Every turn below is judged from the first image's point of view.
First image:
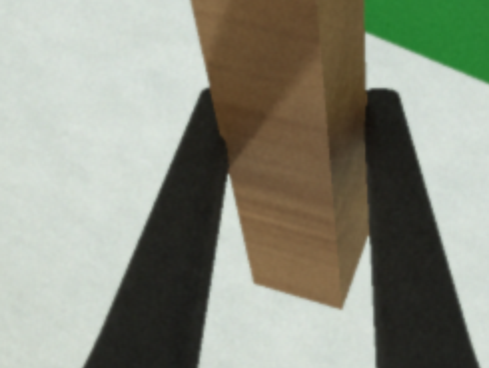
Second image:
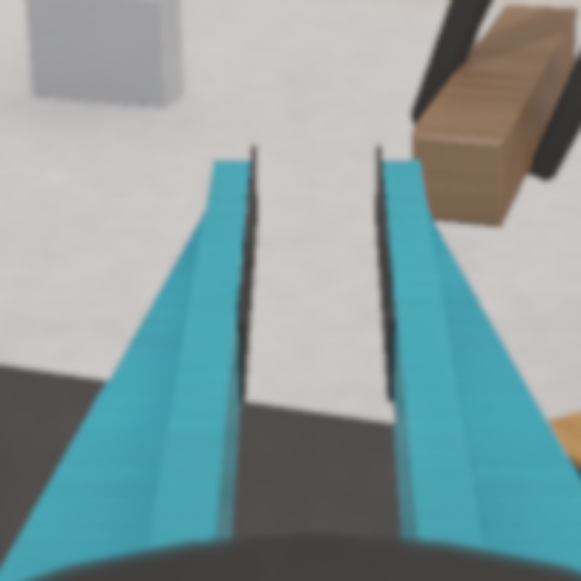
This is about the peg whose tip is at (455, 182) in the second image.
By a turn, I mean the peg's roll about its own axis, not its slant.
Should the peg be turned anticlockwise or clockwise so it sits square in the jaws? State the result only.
anticlockwise
